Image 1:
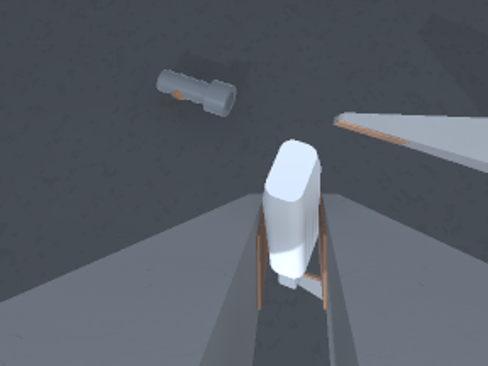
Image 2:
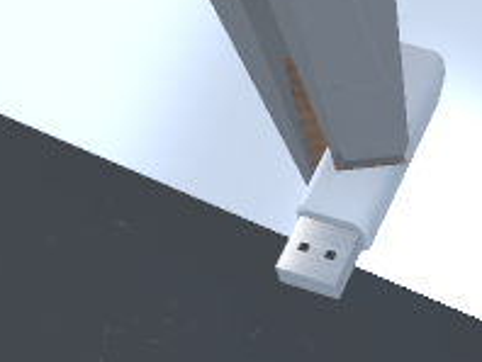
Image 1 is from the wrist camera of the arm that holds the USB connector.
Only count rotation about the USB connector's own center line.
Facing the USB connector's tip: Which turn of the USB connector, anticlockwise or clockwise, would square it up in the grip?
clockwise
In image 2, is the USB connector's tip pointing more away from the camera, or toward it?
toward
